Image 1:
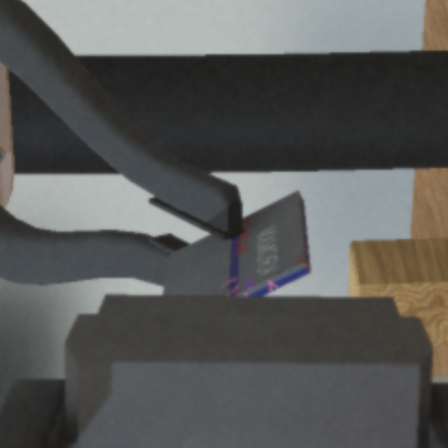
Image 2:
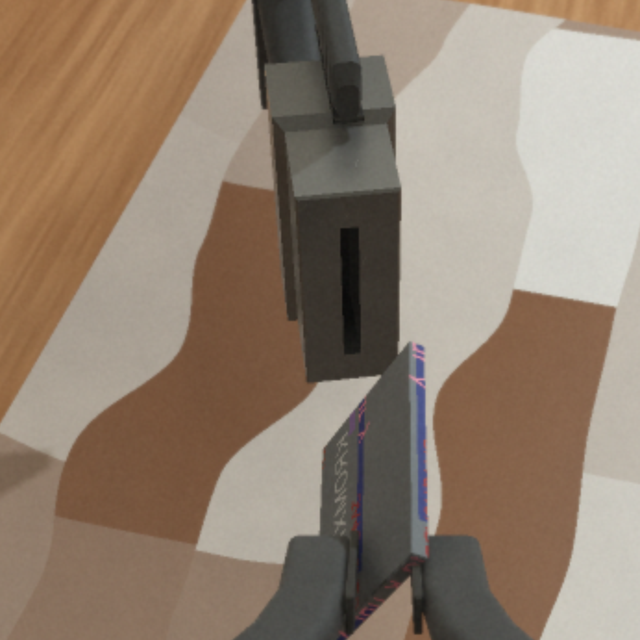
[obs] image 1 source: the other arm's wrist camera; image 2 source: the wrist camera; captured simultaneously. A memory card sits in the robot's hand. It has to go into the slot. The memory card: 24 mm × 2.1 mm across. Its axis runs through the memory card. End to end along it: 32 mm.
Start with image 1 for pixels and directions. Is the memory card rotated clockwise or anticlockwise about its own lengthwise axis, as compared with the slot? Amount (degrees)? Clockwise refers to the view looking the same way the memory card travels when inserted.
28° clockwise

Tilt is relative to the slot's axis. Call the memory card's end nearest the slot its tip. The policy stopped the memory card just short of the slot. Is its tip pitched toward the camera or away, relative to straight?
Its tip is pitched away from the camera.

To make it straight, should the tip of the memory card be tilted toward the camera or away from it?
The tip should be tilted 8° toward the camera.

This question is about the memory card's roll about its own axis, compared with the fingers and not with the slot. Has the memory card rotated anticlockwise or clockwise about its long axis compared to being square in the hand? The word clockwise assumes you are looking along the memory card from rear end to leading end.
Clockwise

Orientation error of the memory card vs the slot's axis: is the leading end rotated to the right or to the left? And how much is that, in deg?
0°

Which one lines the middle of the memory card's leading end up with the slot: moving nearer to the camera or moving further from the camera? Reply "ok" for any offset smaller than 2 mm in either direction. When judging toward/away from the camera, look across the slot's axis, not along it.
ok

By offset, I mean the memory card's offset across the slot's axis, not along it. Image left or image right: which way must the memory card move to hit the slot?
Image right

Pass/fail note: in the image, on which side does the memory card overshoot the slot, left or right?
Left

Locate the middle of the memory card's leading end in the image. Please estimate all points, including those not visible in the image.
(232, 303)

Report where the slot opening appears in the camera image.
(248, 348)

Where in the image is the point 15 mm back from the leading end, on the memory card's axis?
(234, 265)

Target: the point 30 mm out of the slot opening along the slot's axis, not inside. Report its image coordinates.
(249, 290)

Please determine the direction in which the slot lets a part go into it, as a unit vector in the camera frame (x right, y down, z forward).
[0.00, 0.26, -0.97]

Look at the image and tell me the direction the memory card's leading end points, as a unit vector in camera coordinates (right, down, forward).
[-0.01, 0.40, -0.92]

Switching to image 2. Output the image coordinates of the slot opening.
(351, 294)

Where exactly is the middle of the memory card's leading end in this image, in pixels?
(371, 399)

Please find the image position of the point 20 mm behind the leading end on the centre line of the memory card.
(369, 524)

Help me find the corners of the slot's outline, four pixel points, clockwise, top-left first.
(339, 228), (358, 226), (361, 353), (343, 354)

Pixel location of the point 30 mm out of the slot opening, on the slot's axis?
(380, 458)

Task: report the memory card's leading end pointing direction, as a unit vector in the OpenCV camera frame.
[0.00, -0.79, 0.61]

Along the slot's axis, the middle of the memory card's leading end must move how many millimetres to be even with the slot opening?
21.9 mm

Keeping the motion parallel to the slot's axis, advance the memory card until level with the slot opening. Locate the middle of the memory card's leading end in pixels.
(349, 282)

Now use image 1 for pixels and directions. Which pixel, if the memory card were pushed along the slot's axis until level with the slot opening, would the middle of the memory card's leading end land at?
(230, 347)
